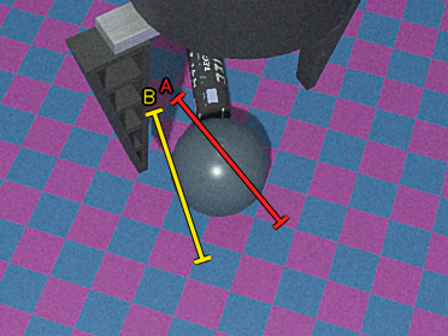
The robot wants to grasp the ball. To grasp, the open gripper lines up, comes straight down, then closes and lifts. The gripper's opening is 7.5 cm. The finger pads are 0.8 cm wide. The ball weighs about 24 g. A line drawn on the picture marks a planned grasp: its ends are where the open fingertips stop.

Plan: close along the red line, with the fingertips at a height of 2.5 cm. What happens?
It's held firmly, and lifts cleanly.
